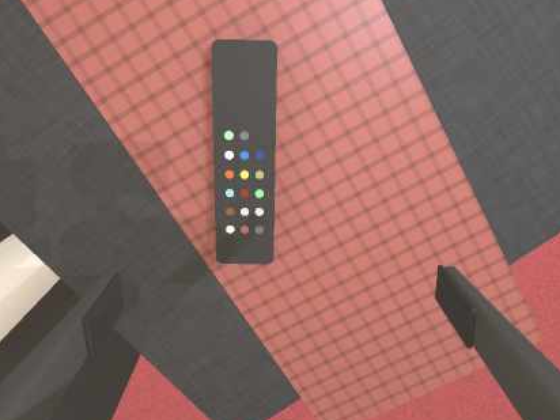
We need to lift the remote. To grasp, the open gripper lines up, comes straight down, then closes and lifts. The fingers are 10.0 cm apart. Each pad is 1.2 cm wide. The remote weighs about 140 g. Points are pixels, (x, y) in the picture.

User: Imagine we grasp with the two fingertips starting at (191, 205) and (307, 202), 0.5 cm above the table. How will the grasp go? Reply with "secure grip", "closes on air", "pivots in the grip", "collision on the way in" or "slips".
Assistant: secure grip
